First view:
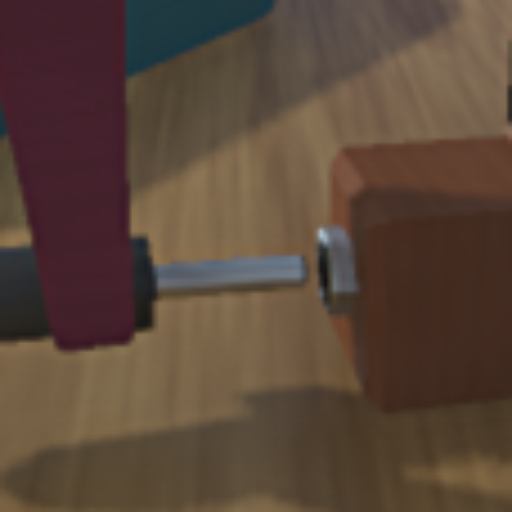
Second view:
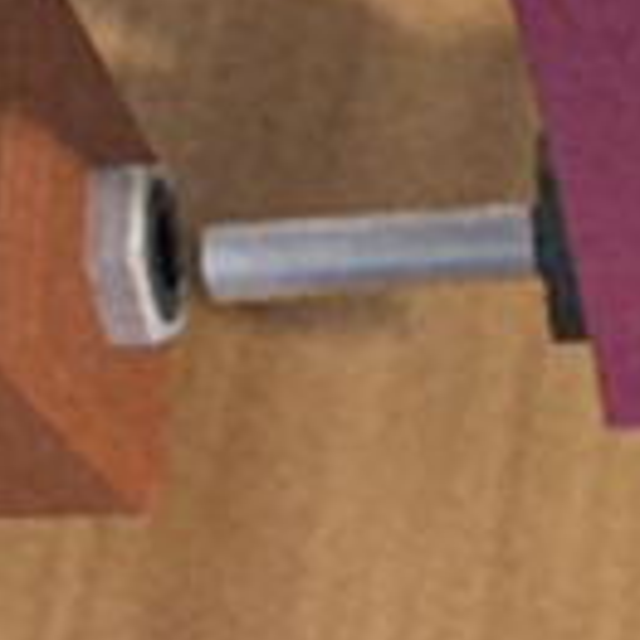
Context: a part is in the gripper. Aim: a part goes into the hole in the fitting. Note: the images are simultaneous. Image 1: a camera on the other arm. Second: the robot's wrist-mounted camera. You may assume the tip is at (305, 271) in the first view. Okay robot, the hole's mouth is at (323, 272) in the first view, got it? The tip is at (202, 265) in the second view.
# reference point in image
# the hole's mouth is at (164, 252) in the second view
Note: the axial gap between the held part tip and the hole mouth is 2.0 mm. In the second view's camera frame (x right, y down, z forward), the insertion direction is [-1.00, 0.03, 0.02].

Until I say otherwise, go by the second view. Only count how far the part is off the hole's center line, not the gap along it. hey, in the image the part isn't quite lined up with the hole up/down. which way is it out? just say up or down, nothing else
down

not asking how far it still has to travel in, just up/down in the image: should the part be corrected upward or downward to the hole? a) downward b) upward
b

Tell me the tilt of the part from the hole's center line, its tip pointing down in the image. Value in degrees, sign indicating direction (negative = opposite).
+2

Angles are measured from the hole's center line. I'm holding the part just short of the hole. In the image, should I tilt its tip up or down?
Up
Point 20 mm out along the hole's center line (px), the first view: (150, 291)
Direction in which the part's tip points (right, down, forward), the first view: [0.98, -0.10, 0.17]
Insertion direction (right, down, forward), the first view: [0.98, -0.13, 0.13]
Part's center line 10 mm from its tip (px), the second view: (392, 251)
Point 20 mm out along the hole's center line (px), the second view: (548, 239)
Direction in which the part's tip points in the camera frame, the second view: [-1.00, 0.06, 0.07]
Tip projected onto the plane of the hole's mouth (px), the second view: (164, 266)
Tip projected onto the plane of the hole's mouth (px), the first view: (322, 269)

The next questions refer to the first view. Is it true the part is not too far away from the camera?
No

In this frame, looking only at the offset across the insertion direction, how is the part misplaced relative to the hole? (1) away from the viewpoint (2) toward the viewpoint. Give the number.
1
